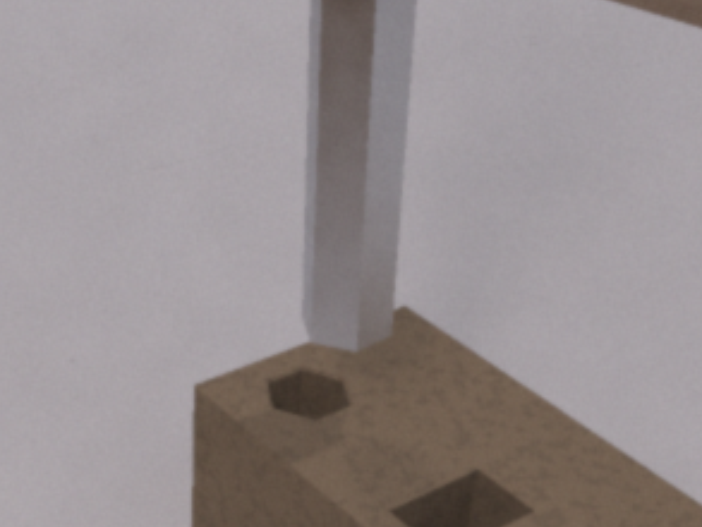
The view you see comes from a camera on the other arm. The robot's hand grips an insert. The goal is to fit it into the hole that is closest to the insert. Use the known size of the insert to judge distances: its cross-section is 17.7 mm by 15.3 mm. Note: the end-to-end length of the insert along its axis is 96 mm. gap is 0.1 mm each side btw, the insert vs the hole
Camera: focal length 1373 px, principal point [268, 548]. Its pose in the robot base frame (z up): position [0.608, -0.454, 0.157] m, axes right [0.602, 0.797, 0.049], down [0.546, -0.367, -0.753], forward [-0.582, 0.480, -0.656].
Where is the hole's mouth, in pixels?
[308, 392]
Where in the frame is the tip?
[346, 326]
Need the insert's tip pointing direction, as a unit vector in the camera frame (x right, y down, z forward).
[-0.01, 0.76, 0.65]
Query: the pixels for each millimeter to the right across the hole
5.0
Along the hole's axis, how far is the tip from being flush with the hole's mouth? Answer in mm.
20 mm
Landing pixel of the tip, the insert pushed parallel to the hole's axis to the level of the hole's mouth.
[337, 413]
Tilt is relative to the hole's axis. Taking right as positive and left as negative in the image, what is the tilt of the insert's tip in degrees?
2°
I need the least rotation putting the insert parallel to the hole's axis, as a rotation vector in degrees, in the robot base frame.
[-2, 2, 0]
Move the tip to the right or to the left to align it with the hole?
left
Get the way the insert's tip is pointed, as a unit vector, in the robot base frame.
[0.03, 0.03, -1.00]
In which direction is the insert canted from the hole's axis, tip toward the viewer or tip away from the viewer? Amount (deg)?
0 degrees
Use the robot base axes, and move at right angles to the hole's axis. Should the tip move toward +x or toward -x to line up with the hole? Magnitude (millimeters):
-x, 9 mm
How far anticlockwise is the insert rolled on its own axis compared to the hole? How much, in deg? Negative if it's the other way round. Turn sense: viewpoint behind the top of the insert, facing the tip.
3
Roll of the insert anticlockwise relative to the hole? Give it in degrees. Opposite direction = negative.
3
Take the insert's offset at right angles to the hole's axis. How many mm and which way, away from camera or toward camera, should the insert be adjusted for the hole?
6 mm away from the camera.
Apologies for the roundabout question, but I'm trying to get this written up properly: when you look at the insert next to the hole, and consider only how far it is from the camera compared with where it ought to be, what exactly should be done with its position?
Move it farther from the camera
